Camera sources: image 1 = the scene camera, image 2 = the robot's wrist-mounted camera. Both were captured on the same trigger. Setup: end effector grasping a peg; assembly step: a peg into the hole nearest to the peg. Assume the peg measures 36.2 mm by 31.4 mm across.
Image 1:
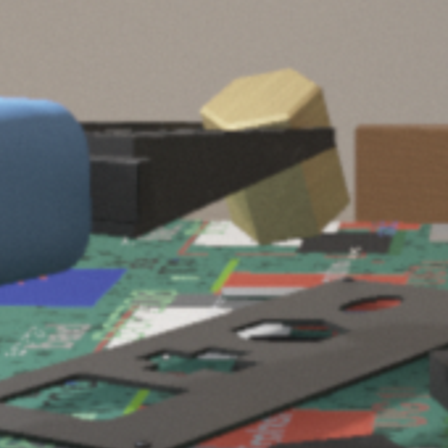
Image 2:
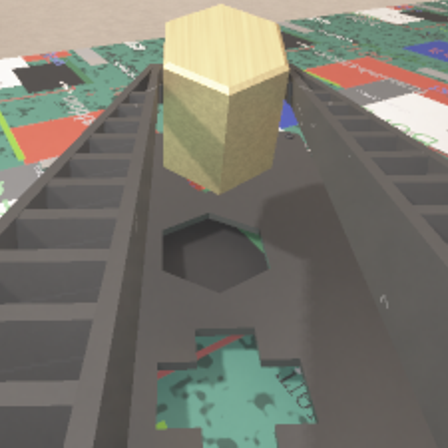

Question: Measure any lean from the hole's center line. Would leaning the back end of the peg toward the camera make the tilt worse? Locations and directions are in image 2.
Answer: Yes

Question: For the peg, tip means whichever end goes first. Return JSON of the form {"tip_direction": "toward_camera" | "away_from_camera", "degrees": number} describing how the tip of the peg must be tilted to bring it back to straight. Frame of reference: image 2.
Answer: {"tip_direction": "toward_camera", "degrees": 24}

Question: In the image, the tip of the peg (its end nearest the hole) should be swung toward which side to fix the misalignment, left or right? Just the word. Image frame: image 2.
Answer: right

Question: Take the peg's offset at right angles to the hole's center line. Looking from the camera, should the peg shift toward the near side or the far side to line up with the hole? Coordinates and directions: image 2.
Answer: Near side

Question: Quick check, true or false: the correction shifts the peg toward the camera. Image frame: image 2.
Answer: True

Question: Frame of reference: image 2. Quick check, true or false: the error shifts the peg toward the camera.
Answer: False
